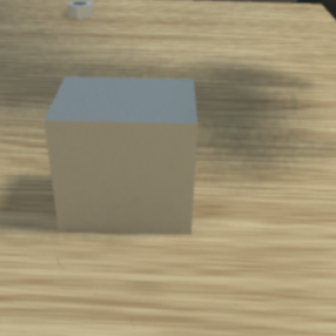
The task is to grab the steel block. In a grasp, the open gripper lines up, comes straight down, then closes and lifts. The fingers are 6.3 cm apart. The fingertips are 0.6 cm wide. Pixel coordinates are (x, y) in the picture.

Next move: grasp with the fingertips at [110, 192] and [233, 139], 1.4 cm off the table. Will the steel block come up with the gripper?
No
